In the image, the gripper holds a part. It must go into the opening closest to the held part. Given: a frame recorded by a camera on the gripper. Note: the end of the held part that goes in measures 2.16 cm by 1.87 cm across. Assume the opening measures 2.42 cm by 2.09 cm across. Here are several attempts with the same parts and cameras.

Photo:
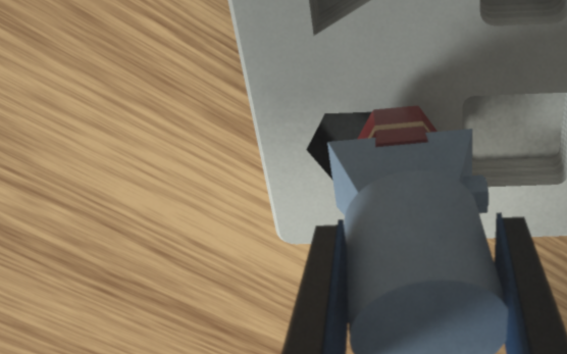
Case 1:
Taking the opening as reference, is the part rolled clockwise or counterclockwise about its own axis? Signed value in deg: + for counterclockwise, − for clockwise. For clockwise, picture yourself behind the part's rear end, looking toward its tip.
0

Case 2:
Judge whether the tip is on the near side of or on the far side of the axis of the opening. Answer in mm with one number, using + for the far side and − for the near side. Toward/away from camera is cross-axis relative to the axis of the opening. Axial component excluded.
-6.8

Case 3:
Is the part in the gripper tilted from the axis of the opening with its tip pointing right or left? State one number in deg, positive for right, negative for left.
-6

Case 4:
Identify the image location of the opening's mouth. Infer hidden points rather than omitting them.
(353, 148)

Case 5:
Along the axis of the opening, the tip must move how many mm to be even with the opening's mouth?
4.7 mm

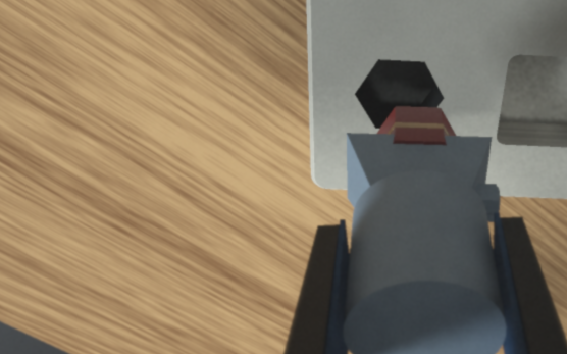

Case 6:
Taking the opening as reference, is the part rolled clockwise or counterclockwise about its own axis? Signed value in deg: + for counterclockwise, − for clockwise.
+1

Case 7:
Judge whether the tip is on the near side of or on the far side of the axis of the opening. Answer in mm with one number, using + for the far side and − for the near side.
+0.6

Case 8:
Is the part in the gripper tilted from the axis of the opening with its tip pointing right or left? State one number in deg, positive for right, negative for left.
0

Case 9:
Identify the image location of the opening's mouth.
(399, 96)

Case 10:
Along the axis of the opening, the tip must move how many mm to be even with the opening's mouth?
20.7 mm

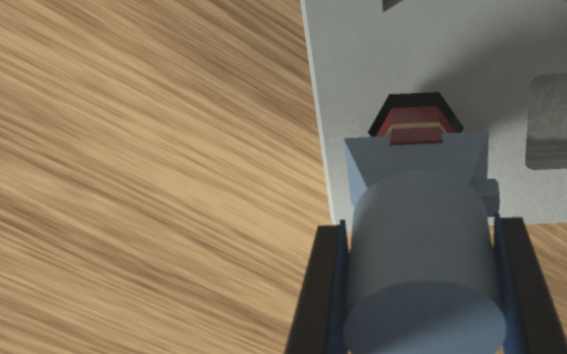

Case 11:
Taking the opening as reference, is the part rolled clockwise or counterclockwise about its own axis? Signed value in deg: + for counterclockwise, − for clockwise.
0

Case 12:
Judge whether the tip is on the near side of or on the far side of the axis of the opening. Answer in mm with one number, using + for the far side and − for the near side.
0.0

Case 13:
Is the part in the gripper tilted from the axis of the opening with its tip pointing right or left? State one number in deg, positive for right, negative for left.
0

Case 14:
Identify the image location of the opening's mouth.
(415, 130)

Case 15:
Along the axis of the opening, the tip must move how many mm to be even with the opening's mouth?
4.1 mm

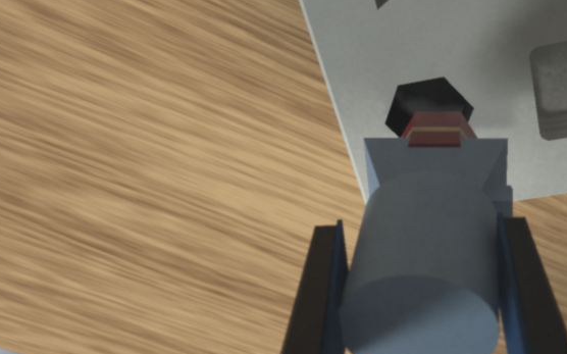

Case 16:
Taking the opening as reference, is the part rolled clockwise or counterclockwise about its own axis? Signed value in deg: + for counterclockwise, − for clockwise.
-10

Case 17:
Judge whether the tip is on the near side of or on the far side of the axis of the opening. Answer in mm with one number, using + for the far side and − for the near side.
-0.6

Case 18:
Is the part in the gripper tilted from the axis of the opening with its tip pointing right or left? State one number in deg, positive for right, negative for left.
+3

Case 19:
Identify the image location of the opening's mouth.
(428, 116)

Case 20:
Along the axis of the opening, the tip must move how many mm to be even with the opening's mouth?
14.9 mm
